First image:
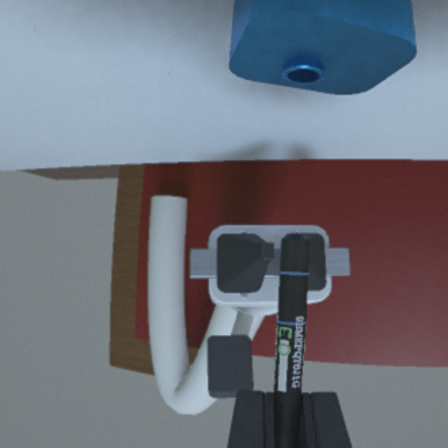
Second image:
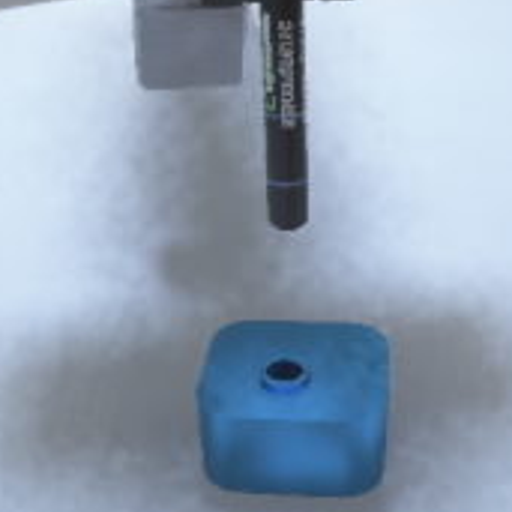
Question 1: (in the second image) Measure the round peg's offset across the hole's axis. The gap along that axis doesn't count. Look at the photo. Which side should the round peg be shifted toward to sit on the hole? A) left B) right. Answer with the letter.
A
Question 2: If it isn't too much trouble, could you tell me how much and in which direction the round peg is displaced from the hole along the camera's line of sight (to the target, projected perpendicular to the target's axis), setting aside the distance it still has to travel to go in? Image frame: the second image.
9.8 mm toward the camera
